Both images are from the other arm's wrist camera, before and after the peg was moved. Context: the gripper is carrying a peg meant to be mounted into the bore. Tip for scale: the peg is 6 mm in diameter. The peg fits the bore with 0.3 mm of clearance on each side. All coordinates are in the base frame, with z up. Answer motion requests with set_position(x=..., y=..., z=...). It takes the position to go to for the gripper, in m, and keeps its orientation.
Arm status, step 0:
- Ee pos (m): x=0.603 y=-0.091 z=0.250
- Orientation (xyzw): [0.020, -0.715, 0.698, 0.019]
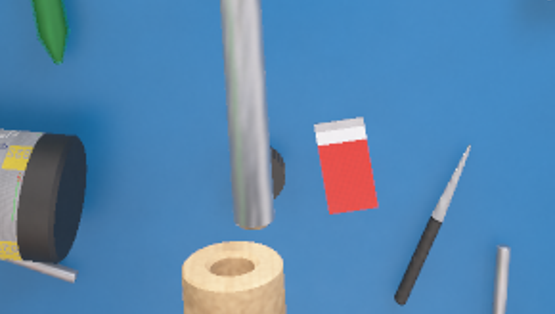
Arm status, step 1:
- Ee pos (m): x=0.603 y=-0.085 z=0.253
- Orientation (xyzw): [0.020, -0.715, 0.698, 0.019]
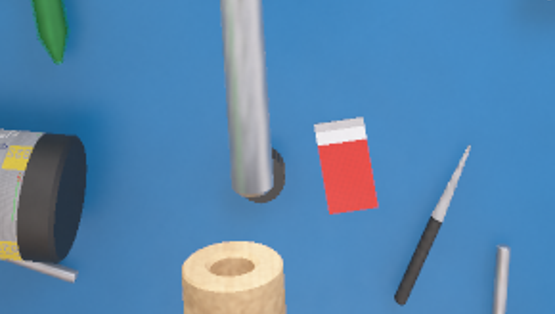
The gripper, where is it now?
x=0.603 y=-0.085 z=0.253
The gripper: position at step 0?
x=0.603 y=-0.091 z=0.250
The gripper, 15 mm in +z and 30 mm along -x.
set_position(x=0.573, y=-0.085, z=0.268)
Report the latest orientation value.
[0.020, -0.715, 0.698, 0.019]
